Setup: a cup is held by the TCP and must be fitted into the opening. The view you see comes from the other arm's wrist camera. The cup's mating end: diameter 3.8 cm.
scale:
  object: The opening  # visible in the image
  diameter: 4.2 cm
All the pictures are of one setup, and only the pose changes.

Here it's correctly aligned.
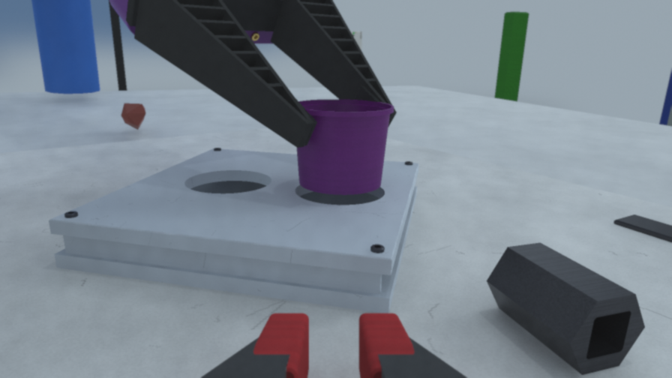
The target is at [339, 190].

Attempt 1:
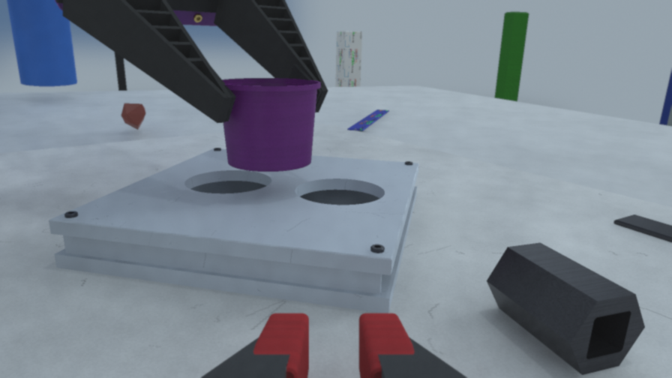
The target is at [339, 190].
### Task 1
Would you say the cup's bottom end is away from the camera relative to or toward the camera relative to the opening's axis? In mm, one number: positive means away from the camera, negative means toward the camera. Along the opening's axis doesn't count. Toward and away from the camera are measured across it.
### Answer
2.2

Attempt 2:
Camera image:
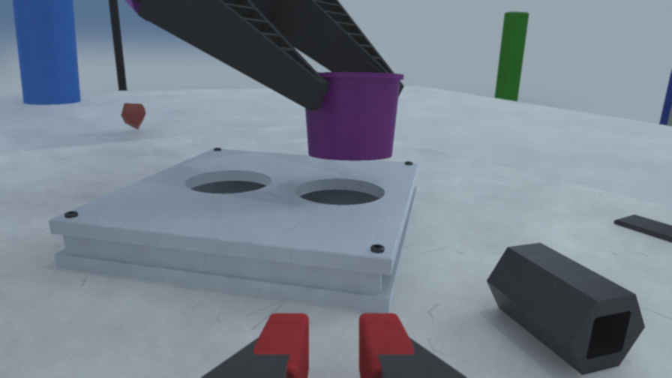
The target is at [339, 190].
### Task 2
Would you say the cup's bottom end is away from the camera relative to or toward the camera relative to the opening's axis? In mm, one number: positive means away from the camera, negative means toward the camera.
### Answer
-0.3

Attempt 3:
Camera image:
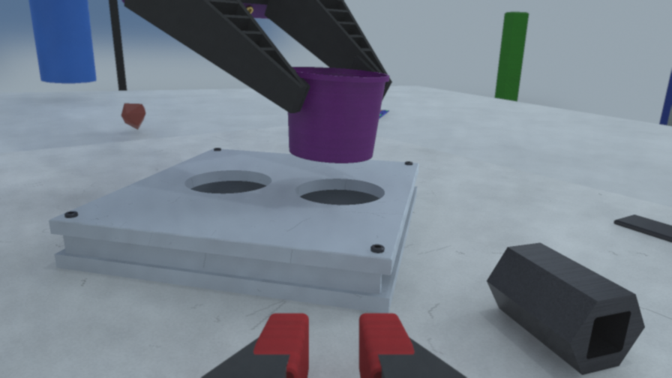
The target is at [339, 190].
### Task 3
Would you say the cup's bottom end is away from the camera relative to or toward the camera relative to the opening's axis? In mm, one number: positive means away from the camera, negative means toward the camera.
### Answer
-1.1

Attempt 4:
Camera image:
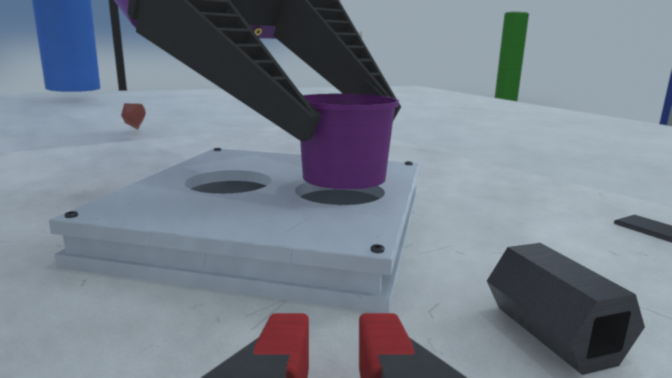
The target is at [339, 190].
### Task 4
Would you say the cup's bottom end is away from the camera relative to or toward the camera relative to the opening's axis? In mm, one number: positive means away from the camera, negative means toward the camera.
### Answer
-1.8

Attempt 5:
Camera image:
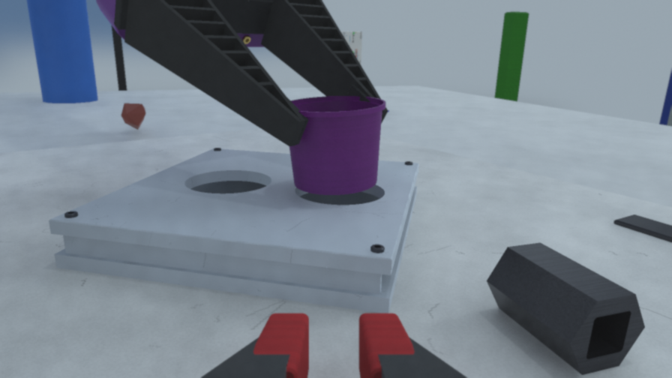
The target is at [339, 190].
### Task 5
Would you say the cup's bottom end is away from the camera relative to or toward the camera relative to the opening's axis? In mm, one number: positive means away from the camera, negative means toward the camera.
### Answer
-2.2

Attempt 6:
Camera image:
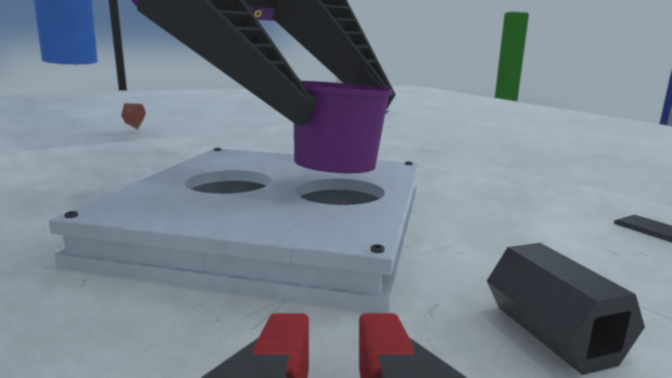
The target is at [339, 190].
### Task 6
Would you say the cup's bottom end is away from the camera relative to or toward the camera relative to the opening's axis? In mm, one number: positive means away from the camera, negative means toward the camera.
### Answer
3.0

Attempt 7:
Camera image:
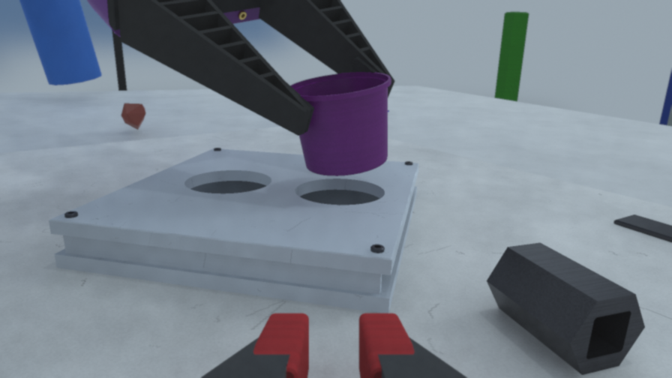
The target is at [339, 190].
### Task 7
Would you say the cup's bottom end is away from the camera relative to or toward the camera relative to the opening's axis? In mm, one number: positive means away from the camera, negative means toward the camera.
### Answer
2.7
